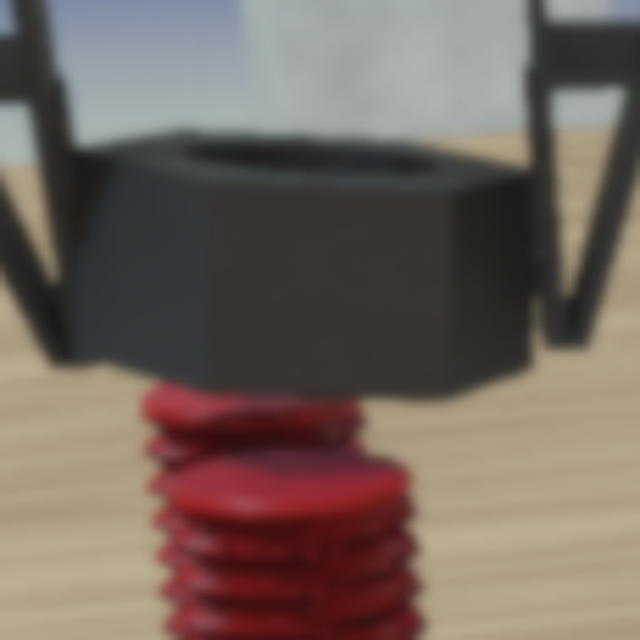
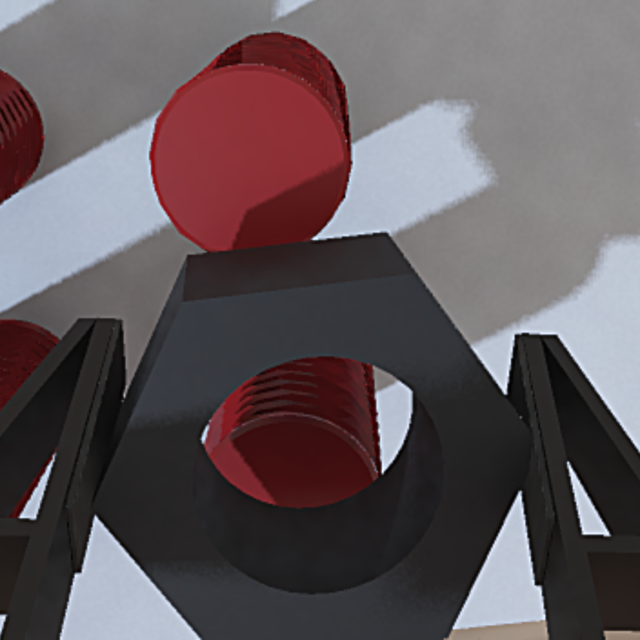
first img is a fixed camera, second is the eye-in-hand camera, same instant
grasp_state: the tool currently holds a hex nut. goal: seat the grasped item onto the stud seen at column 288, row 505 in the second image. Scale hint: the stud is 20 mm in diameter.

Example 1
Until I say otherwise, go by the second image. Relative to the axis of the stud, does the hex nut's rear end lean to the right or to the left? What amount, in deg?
right, 5°
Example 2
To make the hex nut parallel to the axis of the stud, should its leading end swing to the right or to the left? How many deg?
right, 5°
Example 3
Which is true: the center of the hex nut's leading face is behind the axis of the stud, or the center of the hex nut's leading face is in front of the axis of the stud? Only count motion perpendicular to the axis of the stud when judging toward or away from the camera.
in front
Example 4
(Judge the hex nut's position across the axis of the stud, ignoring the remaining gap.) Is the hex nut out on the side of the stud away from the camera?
No
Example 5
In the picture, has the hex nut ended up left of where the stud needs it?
No
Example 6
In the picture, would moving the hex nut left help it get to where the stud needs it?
Yes
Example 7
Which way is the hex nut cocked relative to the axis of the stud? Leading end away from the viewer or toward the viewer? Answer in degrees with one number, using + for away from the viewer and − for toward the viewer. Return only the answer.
2
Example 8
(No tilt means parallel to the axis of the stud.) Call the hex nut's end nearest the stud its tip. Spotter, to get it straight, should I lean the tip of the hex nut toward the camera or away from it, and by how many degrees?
Toward the camera, 2°
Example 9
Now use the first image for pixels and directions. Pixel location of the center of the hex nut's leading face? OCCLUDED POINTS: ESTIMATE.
(309, 365)
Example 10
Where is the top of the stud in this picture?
(291, 474)
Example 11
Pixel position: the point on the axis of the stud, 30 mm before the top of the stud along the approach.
(255, 95)
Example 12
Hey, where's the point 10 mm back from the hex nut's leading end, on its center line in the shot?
(310, 244)
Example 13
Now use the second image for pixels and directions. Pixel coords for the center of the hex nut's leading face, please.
(305, 406)
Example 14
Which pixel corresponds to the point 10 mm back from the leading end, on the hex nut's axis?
(313, 445)
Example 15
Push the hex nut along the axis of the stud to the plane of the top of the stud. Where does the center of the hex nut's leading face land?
(307, 383)
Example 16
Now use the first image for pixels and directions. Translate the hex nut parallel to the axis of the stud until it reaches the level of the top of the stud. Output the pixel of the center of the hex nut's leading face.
(315, 438)
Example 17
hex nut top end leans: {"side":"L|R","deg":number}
{"side":"R","deg":5}
